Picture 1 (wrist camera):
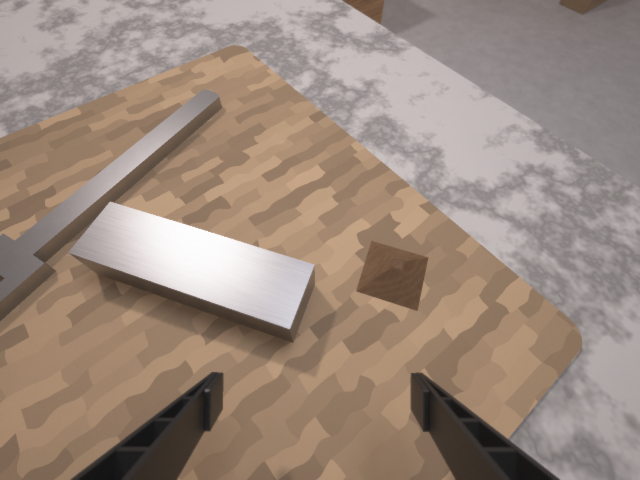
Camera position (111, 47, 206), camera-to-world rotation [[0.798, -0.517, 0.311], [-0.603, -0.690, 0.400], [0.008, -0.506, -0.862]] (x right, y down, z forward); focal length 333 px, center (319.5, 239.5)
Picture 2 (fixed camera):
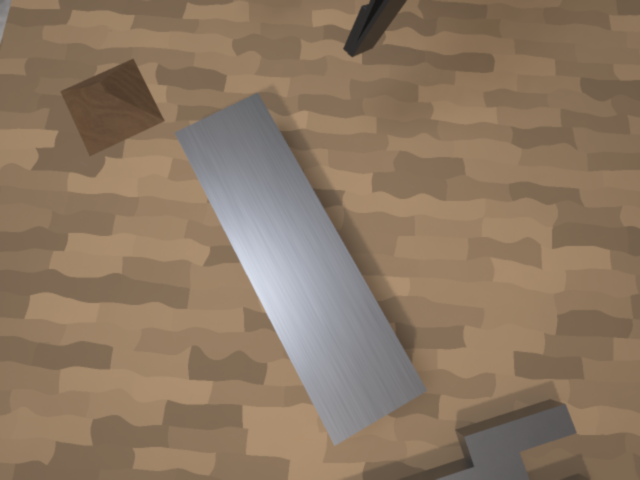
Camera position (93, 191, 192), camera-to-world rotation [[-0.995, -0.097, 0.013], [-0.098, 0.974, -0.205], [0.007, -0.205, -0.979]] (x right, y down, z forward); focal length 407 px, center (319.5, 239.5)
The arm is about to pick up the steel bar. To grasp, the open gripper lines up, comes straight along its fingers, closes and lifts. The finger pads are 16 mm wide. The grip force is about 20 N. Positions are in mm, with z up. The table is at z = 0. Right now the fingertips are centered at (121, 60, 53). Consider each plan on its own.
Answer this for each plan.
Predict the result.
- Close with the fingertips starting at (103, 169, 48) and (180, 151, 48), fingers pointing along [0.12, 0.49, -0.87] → The fingers miss it, and close on air.
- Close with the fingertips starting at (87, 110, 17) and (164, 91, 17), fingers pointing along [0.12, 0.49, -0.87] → It slips out as the fingers close.
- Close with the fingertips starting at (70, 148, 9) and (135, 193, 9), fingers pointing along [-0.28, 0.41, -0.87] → It's held firmly, and lifts cleanly.
